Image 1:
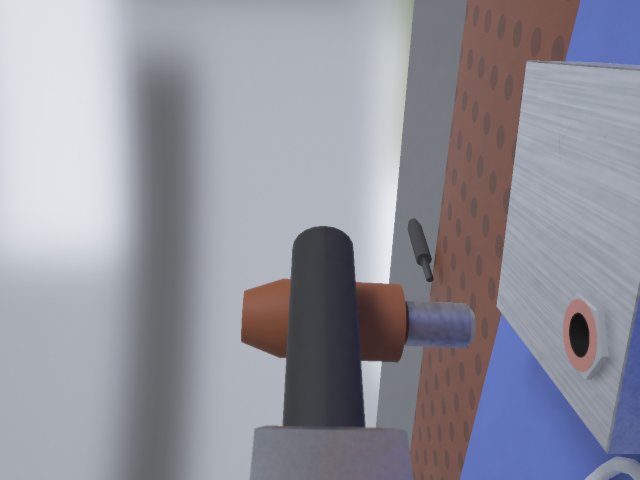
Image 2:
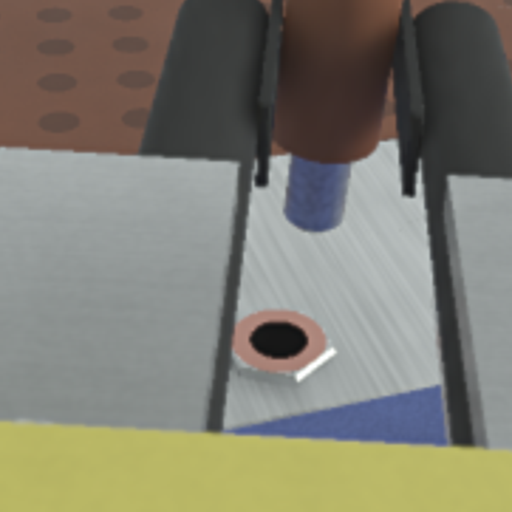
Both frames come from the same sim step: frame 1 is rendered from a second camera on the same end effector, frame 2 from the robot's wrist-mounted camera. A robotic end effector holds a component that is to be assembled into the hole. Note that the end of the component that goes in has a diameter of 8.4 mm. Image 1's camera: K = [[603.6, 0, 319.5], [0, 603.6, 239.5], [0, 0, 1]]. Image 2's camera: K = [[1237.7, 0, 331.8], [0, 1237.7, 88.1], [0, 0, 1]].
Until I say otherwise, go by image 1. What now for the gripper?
Swing the component's tail end 2° toward the bottom of the picture and 2° to the far side, pivoting on its tip. Move the component 1.6 mm toward the bottom of the picture and 3.4 mm to the far side. Then slide it straight in.
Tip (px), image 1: [470, 325]
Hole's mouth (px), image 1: [579, 335]
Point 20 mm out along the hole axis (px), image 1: [477, 334]
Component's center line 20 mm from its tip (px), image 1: [365, 321]
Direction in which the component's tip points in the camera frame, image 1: [1.00, 0.05, 0.07]
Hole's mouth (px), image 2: [278, 339]
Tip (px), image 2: [312, 221]
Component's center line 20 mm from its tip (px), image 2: [330, 95]
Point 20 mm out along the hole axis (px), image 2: [285, 228]
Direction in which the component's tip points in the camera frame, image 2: [-0.12, 0.87, 0.48]
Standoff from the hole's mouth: 22.3 mm
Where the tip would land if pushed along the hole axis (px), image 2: [303, 346]
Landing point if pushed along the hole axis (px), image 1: [587, 326]
